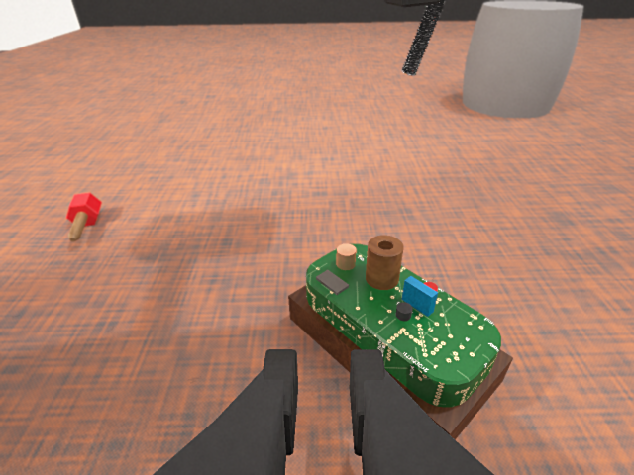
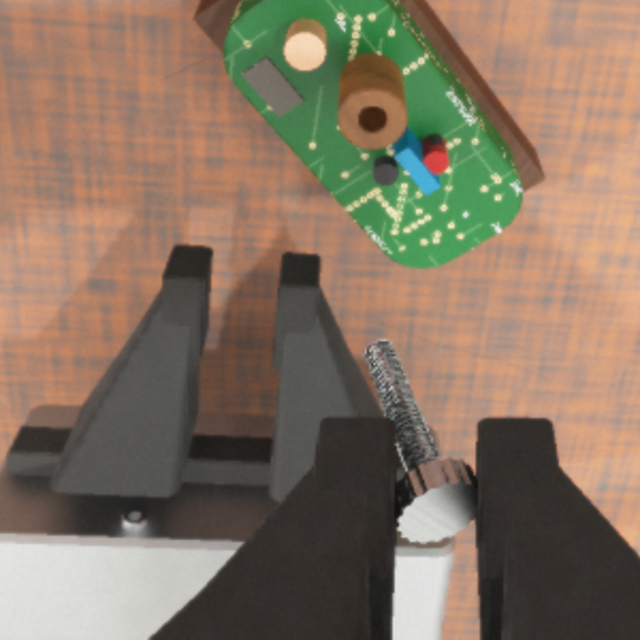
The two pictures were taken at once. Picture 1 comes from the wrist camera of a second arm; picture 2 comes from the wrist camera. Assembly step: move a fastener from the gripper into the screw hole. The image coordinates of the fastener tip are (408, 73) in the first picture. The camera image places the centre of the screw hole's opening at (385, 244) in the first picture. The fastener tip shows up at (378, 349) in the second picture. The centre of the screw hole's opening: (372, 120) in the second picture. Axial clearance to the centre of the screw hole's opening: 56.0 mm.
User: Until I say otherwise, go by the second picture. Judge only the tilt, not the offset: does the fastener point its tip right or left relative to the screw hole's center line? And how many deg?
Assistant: Left, 15 degrees
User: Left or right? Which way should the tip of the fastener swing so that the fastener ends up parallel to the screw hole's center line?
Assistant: Right
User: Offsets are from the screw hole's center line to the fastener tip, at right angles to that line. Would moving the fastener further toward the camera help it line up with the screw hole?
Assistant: Yes
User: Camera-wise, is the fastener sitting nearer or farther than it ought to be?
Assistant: farther
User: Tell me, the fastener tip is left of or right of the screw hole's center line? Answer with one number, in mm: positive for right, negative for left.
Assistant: -0.1
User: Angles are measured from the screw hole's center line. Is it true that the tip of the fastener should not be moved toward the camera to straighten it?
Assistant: Yes
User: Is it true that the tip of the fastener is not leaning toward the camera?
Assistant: No
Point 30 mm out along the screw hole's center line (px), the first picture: (394, 163)
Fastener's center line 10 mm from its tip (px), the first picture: (425, 30)
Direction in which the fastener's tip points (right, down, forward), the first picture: [-0.26, 0.74, 0.62]
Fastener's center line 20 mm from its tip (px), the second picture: (430, 484)
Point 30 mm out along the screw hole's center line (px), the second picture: (375, 214)
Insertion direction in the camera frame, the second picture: [-0.06, -0.47, 0.88]
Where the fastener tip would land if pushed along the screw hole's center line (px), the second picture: (372, 134)
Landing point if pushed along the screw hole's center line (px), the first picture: (387, 249)
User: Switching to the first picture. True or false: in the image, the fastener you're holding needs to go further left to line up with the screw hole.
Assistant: True
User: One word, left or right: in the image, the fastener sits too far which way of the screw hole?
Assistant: right
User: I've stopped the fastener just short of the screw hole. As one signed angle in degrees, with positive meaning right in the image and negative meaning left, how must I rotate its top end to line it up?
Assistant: -16°
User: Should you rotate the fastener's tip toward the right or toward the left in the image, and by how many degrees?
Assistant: Toward the right, 16°
